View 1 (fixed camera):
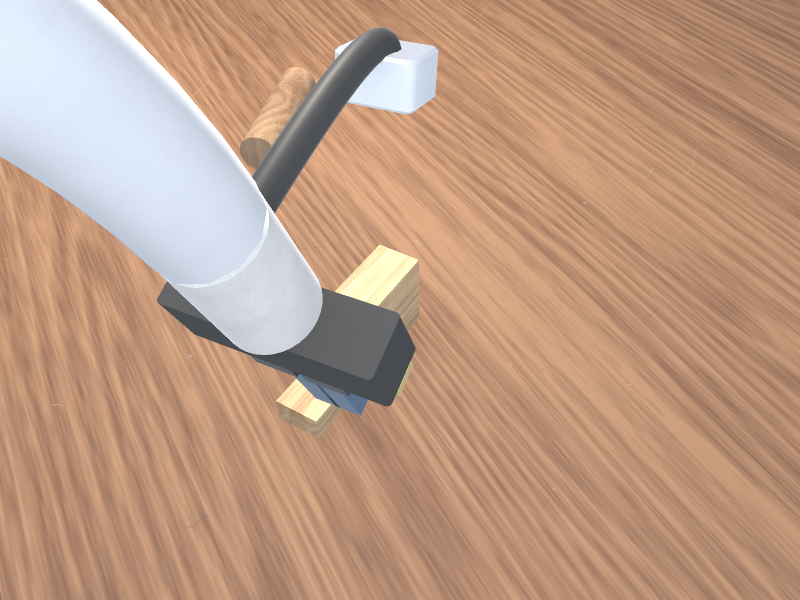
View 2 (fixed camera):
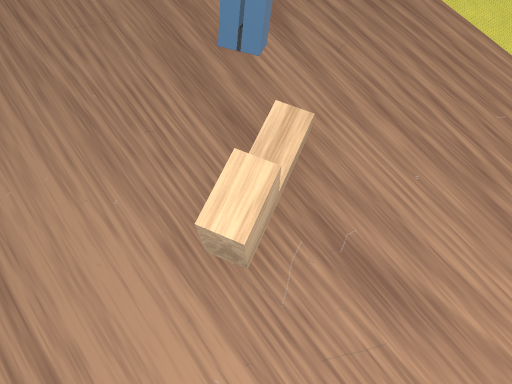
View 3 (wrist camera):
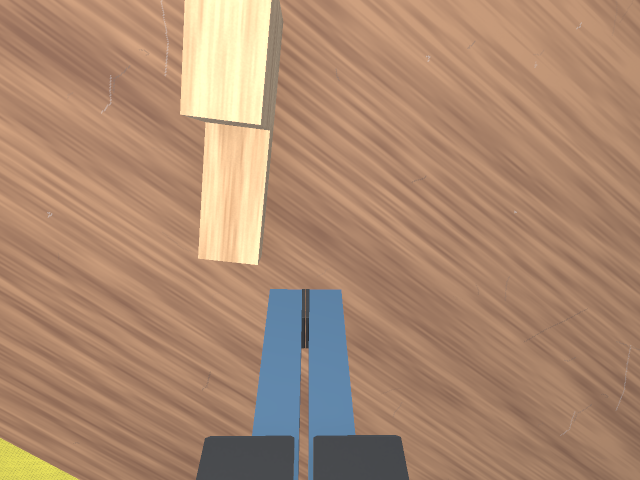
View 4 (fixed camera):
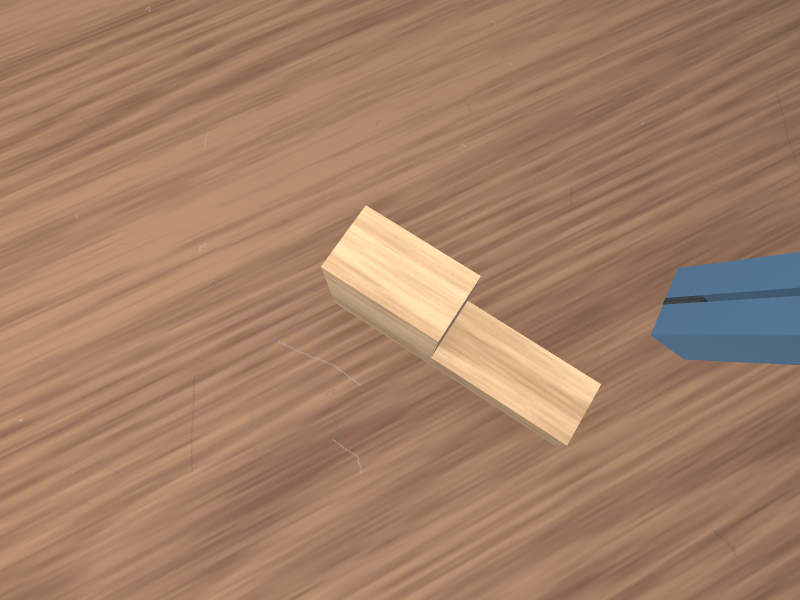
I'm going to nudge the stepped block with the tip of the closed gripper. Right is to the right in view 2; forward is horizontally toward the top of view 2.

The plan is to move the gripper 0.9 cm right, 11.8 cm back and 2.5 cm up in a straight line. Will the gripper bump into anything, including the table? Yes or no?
No
